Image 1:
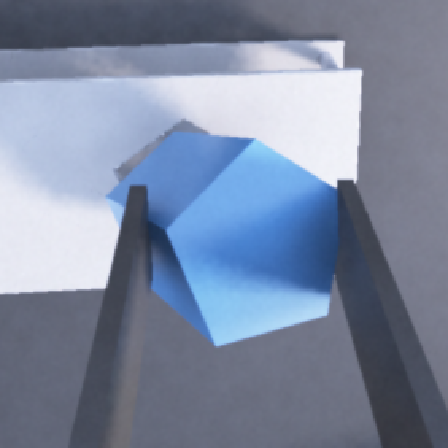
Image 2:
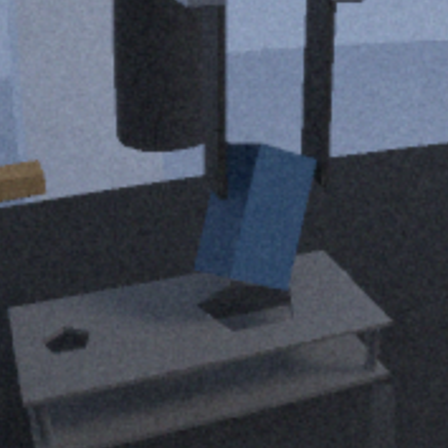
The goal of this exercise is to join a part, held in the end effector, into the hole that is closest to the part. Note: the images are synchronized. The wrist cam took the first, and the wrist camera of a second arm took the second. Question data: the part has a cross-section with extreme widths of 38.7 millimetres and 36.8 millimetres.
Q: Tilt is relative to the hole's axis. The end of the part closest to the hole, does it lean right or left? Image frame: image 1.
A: It leans left.
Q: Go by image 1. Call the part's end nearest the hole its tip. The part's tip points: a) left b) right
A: a
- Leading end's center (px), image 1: (180, 208)
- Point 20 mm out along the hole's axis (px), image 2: (247, 259)
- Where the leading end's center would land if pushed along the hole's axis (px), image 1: (182, 187)
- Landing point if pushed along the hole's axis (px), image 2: (245, 304)
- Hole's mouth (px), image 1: (188, 187)
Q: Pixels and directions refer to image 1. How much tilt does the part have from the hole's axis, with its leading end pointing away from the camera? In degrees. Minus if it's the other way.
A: 26
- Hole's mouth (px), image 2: (248, 304)
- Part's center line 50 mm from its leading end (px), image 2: (272, 157)
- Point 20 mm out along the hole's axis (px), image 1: (185, 228)
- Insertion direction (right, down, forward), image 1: [-0.07, -0.35, 0.94]
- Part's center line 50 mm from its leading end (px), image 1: (262, 242)
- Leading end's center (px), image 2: (244, 281)
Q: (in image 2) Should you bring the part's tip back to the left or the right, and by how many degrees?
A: The right, 14°
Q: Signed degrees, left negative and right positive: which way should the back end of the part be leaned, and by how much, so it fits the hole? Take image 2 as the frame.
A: -14°
